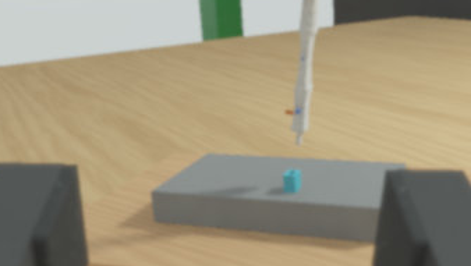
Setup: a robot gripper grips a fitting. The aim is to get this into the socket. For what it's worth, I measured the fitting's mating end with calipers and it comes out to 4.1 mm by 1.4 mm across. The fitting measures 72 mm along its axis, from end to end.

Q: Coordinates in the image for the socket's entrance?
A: (291,172)

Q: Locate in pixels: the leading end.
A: (298,144)

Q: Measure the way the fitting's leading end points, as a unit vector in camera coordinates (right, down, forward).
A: [-0.05, 0.93, 0.37]

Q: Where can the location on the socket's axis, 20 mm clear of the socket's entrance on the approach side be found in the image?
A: (289,121)

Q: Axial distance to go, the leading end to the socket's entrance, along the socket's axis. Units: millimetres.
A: 9.0 mm

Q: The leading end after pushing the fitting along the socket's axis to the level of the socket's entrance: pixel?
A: (299,166)

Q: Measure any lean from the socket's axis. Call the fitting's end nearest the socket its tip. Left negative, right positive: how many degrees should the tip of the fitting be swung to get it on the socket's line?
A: 7°

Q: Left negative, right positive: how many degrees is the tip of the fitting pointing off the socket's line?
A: -7°

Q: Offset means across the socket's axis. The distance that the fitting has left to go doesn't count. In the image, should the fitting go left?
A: Yes

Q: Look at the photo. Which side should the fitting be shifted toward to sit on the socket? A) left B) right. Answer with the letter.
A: A

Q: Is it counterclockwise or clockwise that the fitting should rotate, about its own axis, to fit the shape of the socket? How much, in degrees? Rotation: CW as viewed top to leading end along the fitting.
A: Can't tell exactly from this view: probably between 13° clockwise and 48° counterclockwise. I'd look again from closer, or from another side.

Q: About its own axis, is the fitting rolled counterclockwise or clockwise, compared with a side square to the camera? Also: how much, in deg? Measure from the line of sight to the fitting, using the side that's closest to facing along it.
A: Can't tell exactly from this view: probably between 39° clockwise and 23° counterclockwise. I'd look again from closer, or from another side.

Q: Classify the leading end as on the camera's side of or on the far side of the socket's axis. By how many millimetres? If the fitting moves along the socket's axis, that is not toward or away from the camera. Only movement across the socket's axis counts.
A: 7.5 mm to the far side

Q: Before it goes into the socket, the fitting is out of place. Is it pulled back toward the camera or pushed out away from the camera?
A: Pushed out
